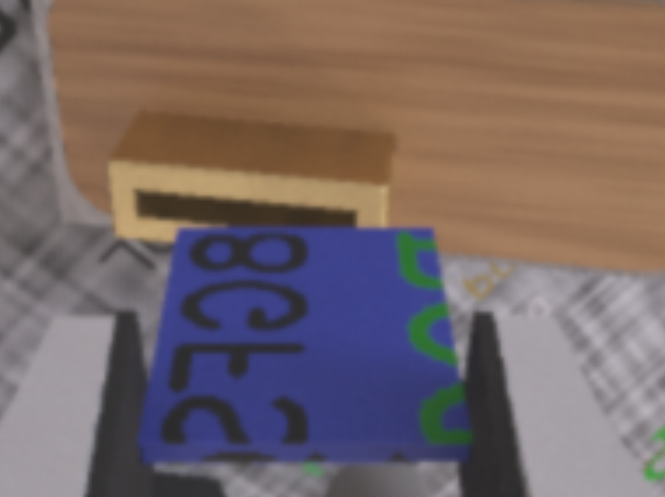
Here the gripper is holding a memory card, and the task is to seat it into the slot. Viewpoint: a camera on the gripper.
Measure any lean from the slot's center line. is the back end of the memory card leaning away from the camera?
no

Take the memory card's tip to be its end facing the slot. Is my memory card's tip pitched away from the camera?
Yes.

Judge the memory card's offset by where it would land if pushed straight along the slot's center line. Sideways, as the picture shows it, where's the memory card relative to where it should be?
Too far right

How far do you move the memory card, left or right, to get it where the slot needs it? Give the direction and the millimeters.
6.6 mm left

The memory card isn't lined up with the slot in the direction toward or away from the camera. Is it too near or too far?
Too near

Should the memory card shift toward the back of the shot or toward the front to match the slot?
Toward the back

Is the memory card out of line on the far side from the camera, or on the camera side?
On the camera side, 11.0 mm.

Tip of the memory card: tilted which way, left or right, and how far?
8° to the left

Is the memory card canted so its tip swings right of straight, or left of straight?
Left

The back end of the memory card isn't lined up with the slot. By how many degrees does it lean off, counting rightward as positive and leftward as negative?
+8°
